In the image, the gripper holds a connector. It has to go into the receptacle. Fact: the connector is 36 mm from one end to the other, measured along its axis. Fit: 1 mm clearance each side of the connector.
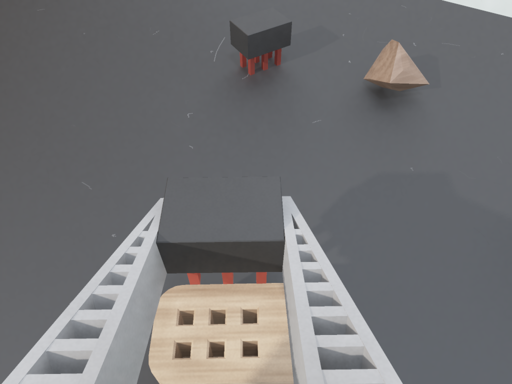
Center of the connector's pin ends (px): (228, 265)
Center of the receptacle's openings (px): (217, 332)
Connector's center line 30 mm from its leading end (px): (223, 217)
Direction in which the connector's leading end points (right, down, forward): [0.00, 0.64, 0.77]
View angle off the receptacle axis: 21 degrees
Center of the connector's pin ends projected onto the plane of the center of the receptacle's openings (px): (230, 280)
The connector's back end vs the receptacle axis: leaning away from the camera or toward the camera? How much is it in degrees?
0 degrees
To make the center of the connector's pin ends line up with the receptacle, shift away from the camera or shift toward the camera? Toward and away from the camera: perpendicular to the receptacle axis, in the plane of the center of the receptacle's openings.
Toward
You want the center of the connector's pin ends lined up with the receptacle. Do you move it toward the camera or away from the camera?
Toward
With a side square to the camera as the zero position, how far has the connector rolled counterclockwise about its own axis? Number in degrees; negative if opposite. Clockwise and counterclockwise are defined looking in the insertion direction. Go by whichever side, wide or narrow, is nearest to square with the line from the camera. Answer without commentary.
-7
